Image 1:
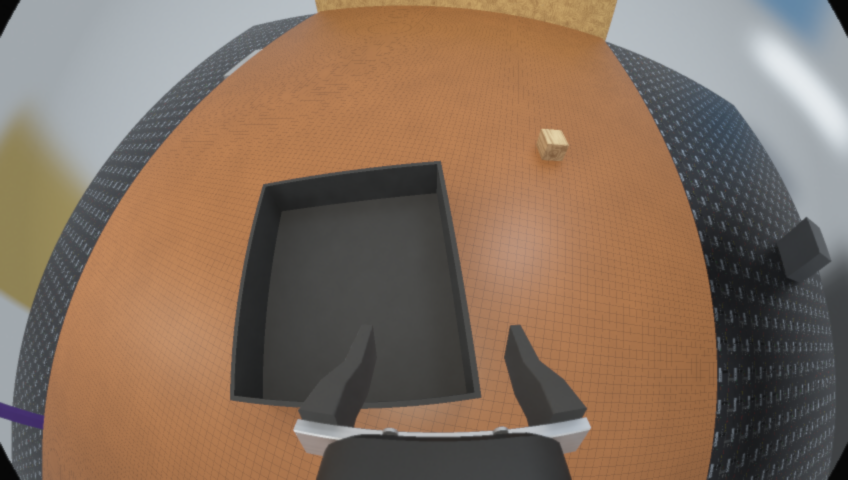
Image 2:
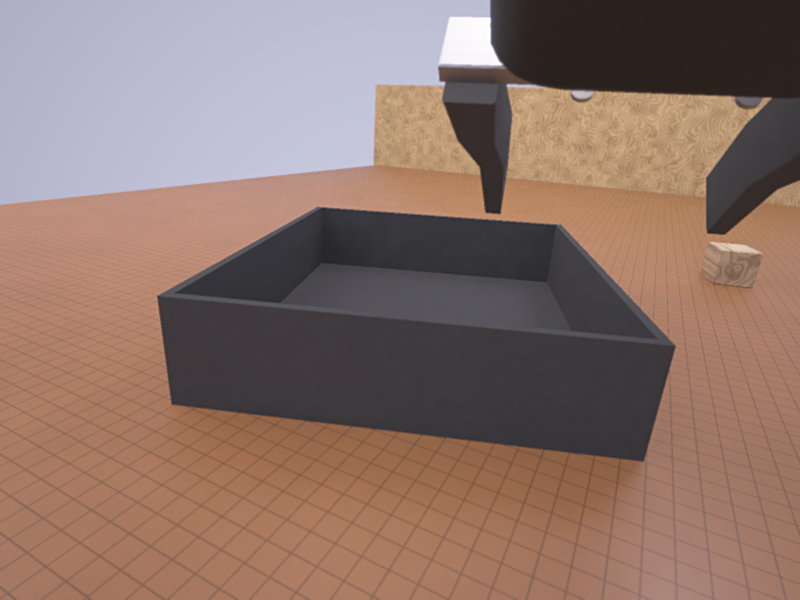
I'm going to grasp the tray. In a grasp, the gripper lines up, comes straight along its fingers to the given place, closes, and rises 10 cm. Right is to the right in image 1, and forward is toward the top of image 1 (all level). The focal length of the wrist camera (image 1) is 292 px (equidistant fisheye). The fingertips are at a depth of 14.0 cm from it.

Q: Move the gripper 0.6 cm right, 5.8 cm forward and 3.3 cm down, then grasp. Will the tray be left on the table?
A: Yes
